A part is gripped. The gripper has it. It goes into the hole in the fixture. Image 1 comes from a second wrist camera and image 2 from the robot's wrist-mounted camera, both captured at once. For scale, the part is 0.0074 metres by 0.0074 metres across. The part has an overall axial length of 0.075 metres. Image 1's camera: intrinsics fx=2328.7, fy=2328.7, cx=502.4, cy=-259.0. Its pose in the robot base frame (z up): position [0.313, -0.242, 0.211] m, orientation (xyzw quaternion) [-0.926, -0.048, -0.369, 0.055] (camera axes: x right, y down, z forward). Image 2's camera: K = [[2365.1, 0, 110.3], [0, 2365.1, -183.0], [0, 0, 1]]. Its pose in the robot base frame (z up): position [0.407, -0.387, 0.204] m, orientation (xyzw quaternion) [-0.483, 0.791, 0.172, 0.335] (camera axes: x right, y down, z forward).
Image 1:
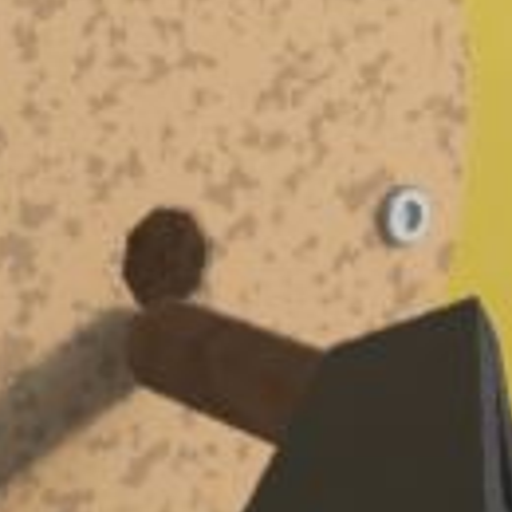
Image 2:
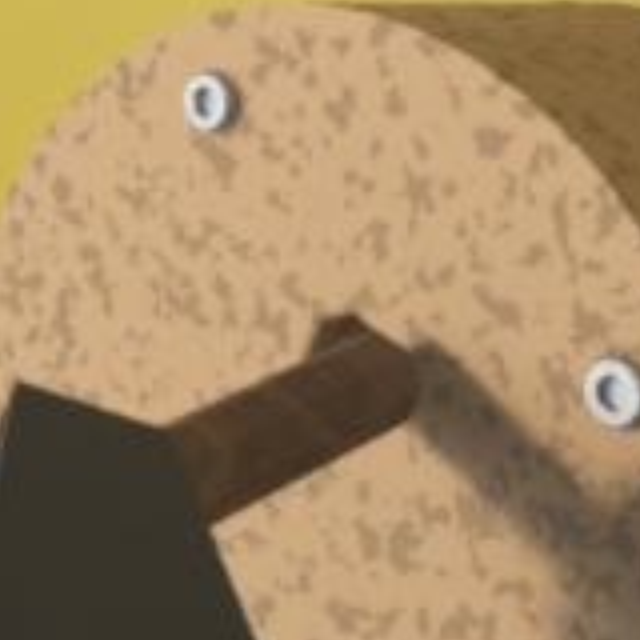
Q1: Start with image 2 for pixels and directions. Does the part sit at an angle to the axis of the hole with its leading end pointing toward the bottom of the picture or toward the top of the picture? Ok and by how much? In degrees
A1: 8° up

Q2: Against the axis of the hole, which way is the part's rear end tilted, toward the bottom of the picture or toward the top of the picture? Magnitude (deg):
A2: 8° down

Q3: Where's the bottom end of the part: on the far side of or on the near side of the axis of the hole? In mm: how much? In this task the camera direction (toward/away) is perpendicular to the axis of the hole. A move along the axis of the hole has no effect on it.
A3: 6.6 mm to the near side

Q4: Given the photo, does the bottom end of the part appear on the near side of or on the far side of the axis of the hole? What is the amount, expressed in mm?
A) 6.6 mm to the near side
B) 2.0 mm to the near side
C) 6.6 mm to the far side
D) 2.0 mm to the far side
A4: A

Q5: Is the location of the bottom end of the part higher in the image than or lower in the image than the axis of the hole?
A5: Lower

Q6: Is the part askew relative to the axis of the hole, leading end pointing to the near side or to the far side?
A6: Far side
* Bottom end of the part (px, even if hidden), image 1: (163, 342)
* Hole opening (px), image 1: (167, 260)
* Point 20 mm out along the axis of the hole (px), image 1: (316, 284)
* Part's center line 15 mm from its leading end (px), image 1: (249, 377)
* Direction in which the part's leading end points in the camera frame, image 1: [-0.56, 0.04, 0.83]
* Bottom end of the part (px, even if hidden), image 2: (382, 378)
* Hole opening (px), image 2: (345, 367)
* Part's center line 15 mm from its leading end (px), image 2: (280, 428)
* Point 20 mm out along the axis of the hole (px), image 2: (185, 397)
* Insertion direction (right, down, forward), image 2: [0.70, 0.05, 0.72]
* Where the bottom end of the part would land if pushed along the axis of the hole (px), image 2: (411, 372)
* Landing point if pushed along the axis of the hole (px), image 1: (136, 337)
